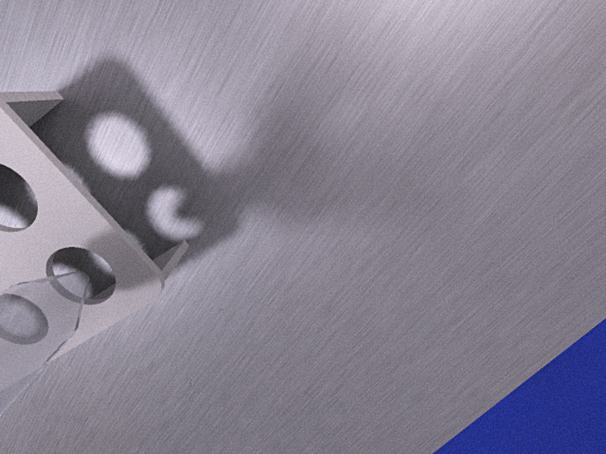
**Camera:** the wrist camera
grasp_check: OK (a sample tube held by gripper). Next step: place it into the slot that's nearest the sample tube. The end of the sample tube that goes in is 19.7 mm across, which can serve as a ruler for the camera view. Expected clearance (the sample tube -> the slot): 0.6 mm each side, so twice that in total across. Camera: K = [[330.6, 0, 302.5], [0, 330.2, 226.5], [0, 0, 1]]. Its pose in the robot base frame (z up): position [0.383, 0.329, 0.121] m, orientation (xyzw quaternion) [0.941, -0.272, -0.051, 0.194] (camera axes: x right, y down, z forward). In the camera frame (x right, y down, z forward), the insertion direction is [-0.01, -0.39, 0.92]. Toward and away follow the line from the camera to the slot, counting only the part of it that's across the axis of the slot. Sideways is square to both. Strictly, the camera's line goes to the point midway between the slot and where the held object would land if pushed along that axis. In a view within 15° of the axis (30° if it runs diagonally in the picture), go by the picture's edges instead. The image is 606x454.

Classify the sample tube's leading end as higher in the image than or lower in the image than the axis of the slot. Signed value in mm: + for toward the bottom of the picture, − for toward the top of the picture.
0.2

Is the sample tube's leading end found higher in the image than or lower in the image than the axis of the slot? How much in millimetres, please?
0.2 mm lower

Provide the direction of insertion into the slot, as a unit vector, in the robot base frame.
[0.00, 0.00, -1.00]

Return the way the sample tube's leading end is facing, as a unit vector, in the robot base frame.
[0.00, 0.00, -1.00]

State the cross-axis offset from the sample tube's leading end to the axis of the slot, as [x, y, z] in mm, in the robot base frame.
[0.1, 0.2, 0.0]
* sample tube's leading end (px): (81, 277)
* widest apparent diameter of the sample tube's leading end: 17 px
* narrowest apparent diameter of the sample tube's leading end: 13 px
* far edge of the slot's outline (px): (60, 294)
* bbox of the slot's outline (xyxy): [45, 247, 115, 304]
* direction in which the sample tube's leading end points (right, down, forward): [-0.01, -0.39, 0.92]
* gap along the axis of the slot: 0.2 mm
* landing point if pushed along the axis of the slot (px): (81, 277)
